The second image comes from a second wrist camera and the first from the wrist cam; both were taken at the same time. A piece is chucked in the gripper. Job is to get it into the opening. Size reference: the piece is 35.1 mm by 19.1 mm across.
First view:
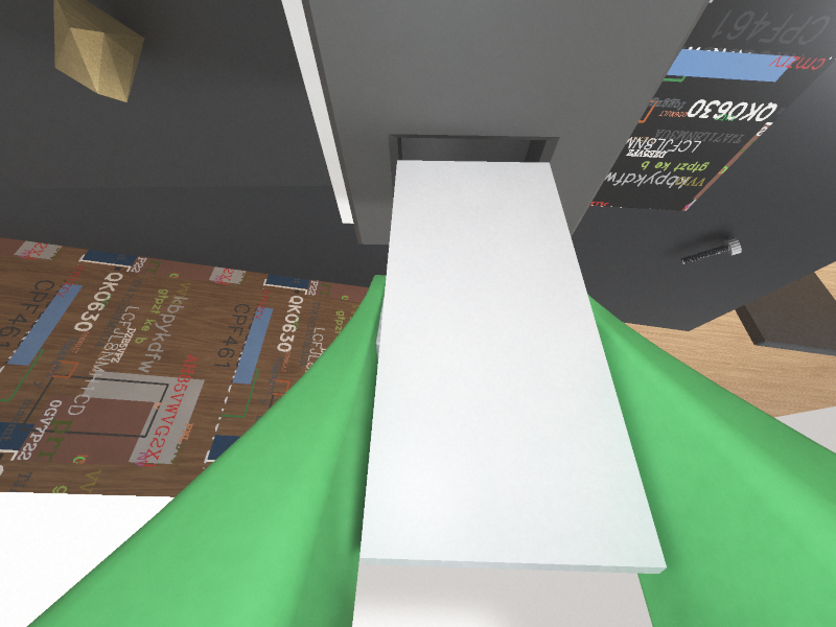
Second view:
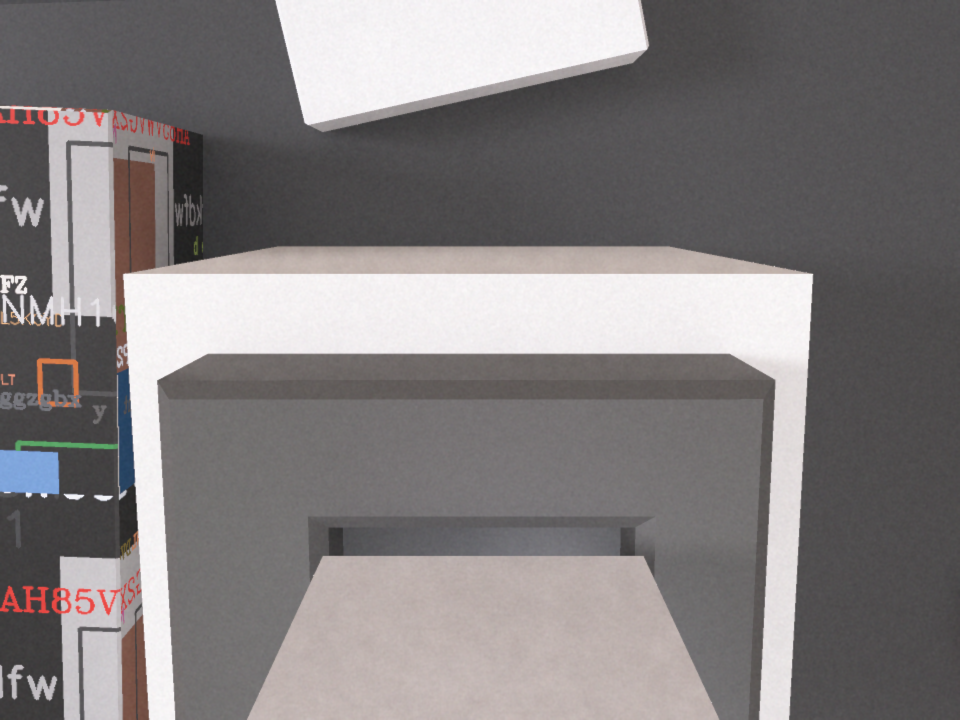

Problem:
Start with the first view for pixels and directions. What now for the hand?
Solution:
It's lined up and straight, so slide it straight in.

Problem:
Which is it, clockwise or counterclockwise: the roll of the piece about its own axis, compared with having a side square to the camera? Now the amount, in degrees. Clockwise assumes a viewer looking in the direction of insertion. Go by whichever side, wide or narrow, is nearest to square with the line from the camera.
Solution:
Clockwise, 11 degrees
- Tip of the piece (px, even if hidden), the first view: (467, 193)
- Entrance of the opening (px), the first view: (466, 180)
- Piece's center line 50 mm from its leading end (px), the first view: (481, 381)
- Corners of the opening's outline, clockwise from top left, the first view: (396, 142), (548, 145), (523, 210), (400, 208)
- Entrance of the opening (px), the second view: (482, 615)
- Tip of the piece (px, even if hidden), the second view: (483, 635)
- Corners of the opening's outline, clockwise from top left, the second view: (325, 533), (638, 532), (634, 695), (330, 695)
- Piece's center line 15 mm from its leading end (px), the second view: (483, 702)
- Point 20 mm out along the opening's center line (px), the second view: (482, 701)
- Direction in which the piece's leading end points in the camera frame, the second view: [0.00, -0.16, 0.99]
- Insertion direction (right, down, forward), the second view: [0.00, -0.16, 0.99]
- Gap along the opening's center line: 5.3 mm
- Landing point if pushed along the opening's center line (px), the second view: (482, 615)
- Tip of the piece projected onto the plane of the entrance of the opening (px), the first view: (466, 180)
